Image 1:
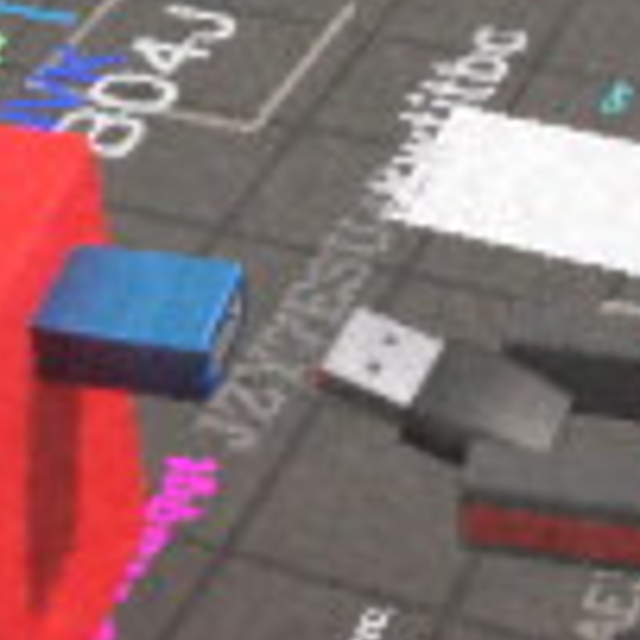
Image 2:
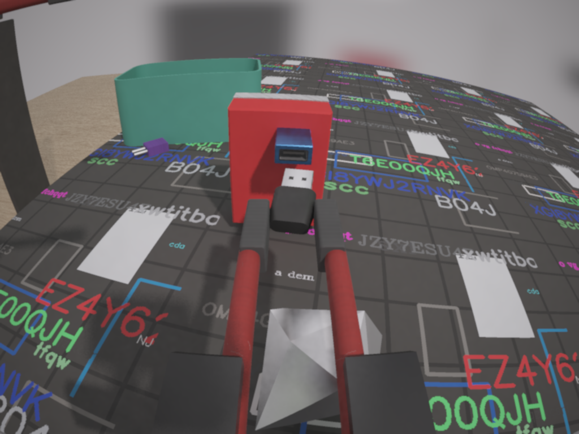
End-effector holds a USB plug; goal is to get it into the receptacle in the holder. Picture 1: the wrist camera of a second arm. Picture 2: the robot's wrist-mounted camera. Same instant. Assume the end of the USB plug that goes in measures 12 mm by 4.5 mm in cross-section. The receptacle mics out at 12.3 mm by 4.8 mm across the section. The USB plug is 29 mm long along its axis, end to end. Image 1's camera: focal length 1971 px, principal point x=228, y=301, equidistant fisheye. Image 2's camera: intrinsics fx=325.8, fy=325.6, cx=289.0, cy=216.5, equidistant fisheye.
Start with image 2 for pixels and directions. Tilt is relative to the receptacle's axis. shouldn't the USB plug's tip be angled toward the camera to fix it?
no
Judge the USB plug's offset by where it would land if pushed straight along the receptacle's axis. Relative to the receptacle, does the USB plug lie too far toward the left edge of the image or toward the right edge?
It lies too far toward the right edge.
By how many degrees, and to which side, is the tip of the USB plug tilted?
9° to the right
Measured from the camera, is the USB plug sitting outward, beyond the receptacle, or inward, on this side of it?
Outward
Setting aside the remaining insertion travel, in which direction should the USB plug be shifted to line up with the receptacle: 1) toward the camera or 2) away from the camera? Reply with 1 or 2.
1
